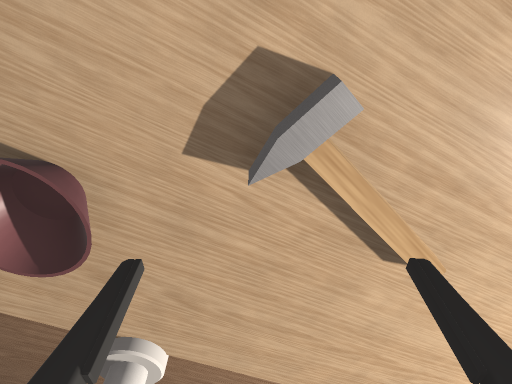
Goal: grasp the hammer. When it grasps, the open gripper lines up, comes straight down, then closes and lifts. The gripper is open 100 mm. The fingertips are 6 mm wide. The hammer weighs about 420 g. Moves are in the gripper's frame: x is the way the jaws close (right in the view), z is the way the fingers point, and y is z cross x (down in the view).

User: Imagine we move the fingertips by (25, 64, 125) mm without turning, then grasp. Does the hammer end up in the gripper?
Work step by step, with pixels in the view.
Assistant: Open fingertips: (236, 208) and (353, 208)
Their height above the table: 14 mm
Way in: a finger hits the hammer at (357, 208).
Answer: No

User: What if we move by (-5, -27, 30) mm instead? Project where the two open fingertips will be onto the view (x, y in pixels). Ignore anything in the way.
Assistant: (142, 164) and (381, 163)

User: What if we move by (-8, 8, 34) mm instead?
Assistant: (153, 223) and (356, 222)

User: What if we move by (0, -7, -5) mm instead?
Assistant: (135, 259) and (418, 259)

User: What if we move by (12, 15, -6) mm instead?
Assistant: (176, 302) and (434, 301)
